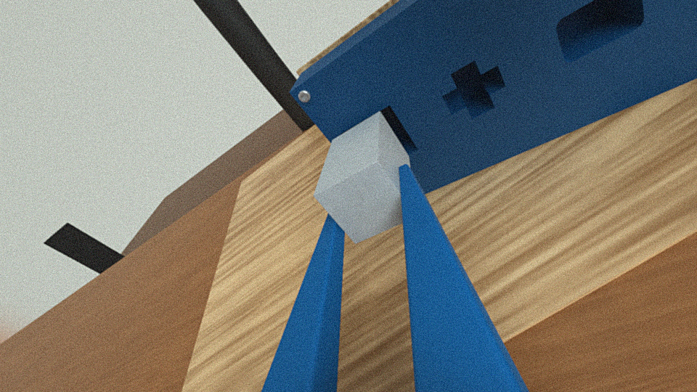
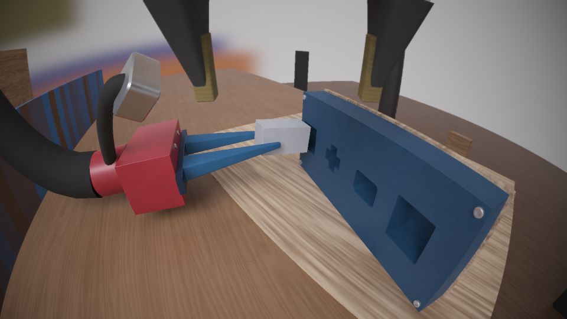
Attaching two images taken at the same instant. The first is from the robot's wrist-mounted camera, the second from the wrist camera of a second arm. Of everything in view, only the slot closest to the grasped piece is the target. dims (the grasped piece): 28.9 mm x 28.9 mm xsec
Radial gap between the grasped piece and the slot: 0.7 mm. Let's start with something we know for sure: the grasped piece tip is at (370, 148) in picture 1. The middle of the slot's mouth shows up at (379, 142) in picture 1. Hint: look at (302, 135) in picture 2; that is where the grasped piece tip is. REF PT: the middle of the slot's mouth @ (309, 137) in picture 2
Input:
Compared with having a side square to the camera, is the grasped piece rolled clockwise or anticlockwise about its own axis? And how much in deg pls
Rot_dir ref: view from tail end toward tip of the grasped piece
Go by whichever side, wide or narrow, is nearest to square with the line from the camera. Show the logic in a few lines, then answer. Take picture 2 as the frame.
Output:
Across its tip, its midline runs from (301, 146) to (304, 122)
Square to the camera, that would run from (303, 148) to (302, 122)
So it's rolled about 22° clockwise
Answer: Clockwise, 22°

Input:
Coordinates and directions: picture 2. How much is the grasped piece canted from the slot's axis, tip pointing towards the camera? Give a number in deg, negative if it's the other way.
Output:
-5

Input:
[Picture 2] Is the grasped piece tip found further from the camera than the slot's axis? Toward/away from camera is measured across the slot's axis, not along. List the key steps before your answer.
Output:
Picture 2: tip at (302, 135), slot at (309, 137)
Picture 1: tip at (370, 148), slot at (379, 142)
Let g be the gap along the axis, d the offset away from picture 2's camera, and s the offset downward in picture 2
s ≈ -3.9 mm
In picture 2 it looks 6.8 mm out along the axis: 0.91 g + 0.41 d = 6.8
In picture 1 it looks -4.5 mm across the axis (right is positive): -0.53 d + 0.85 s = -4.5
Solving: g = 6.5 mm, d = 2.2 mm
Answer: Yes

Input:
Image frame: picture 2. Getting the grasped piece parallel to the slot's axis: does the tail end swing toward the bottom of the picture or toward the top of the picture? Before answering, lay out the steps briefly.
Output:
Tip at (302, 135)
50 mm back along its center line: (259, 137)
If it were straight, that would be at (258, 139)
The difference has a component of 2.7 px toward the top of the picture
At about 0.97 px/mm, that's 2.7 / 0.97 = 2.8 mm
Its tail end leans asin(2.8 / 50) = 3° that way, so its tip points toward the bottom of the picture
Answer: Down

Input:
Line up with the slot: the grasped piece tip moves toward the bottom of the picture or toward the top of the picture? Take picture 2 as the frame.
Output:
Down

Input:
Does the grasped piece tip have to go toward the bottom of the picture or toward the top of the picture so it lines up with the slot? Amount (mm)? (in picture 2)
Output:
Down, 3.9 mm
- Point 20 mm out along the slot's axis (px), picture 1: (378, 163)
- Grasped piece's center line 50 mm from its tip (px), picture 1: (365, 205)
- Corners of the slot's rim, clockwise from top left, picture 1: (340, 134), (389, 105), (418, 149), (371, 173)
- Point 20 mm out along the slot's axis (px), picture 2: (292, 139)
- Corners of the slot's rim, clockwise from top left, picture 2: (304, 120), (316, 129), (314, 155), (303, 144)
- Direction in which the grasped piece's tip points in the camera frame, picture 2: [0.92, -0.08, 0.38]
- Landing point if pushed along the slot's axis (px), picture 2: (308, 134)
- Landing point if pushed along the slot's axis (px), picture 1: (371, 141)
